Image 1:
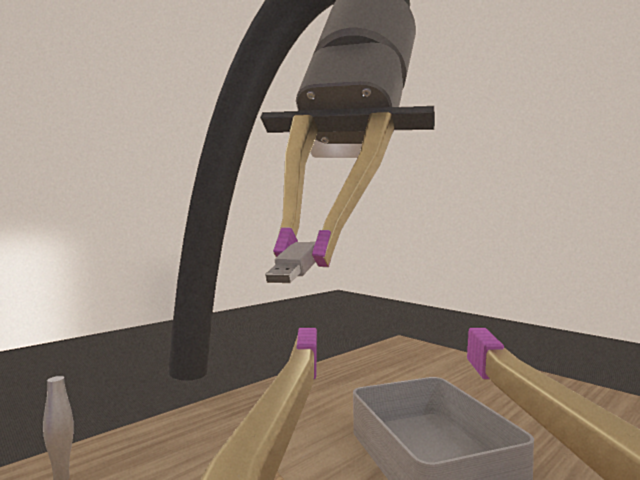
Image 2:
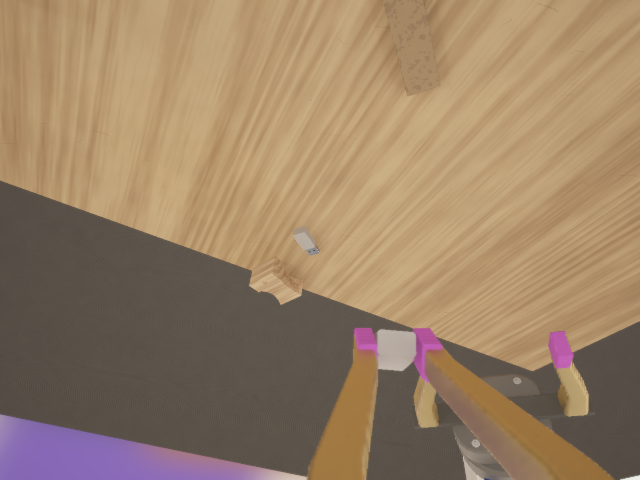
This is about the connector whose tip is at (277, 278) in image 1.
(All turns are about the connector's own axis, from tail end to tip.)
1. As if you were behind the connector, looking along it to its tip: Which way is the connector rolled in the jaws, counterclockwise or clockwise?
clockwise
